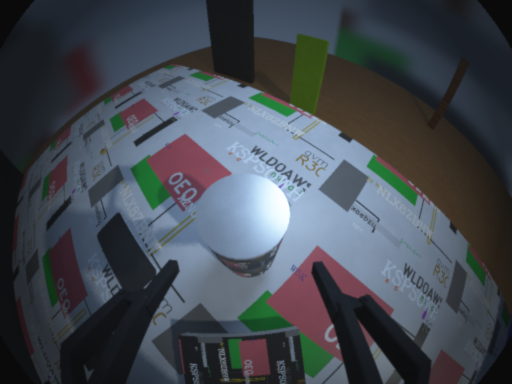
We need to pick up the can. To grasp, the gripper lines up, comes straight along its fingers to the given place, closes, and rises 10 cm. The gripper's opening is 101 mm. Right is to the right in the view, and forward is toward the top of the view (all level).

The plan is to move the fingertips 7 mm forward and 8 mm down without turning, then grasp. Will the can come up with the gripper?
No.

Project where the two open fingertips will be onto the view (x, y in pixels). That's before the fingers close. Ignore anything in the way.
(183, 259) and (308, 260)

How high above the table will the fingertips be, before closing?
91 mm
